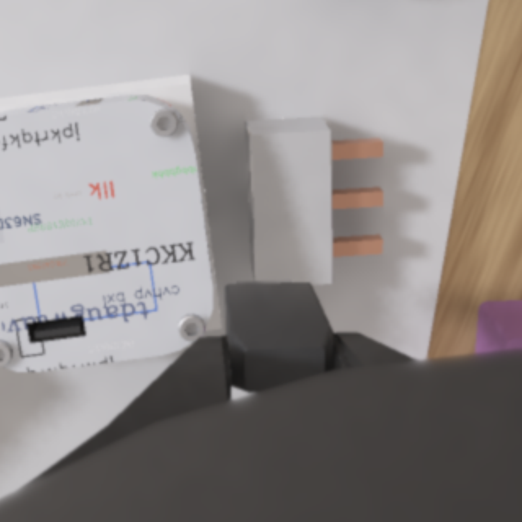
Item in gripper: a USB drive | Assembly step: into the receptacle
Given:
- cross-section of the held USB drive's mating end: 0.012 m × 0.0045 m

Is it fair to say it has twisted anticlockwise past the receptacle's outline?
No
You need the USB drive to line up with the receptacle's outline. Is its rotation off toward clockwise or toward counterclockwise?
It's off toward clockwise.
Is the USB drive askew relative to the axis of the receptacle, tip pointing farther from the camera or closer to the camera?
Farther
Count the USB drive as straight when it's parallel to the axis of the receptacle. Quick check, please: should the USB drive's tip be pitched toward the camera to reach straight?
Yes
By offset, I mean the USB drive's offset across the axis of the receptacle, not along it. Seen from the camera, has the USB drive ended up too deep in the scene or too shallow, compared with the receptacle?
Too shallow
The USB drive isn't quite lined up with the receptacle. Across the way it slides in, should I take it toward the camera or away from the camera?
away
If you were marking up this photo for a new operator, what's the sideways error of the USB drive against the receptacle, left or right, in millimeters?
Right, 43.0 mm
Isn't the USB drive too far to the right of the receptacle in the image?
Yes
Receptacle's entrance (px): [56, 329]
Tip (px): [264, 290]
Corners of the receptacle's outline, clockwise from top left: [25, 322], [83, 315], [86, 336], [29, 343]
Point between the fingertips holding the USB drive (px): [278, 351]
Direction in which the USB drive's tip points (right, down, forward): [-0.04, -0.13, 0.99]
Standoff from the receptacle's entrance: 1.9 mm
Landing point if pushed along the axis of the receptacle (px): [263, 288]
